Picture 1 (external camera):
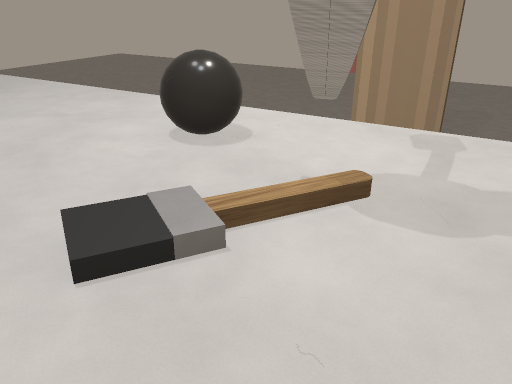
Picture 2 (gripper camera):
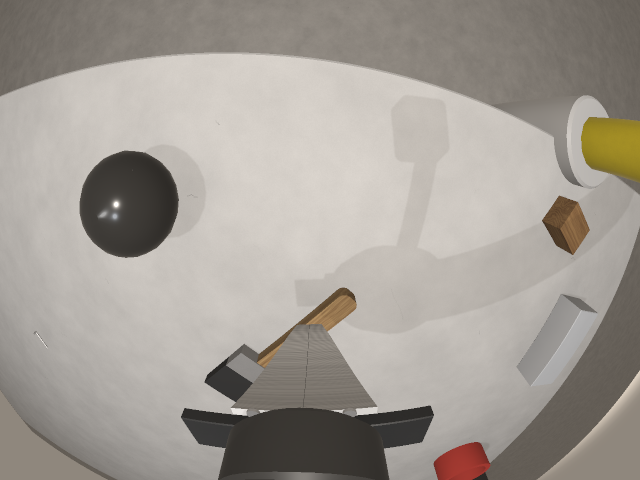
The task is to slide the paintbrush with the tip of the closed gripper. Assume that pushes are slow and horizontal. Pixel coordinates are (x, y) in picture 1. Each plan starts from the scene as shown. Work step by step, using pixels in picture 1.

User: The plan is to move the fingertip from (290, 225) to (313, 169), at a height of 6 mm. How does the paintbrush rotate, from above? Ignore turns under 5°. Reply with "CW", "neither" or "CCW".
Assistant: Center of mass: (203, 215)
Looking along the push, its line passes 47 mm right of the center of mass.
Pushing on the right turns it counterclockwise.
Answer: CCW

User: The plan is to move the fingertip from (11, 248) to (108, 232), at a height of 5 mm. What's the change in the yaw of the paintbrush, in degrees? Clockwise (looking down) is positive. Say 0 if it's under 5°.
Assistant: Center of mass: (203, 215)
The line of the push goes through the center of mass.
That leaves almost no lever to turn it.
Answer: 0

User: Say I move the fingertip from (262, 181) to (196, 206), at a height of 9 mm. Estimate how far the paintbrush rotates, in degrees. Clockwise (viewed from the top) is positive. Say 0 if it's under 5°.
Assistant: Center of mass: (203, 215)
Looking along the push, its line passes 7 mm right of the center of mass.
The fingertip meets that side 71° from head-on, so it slides along it, and the force ends up near the center of mass.
Answer: 0
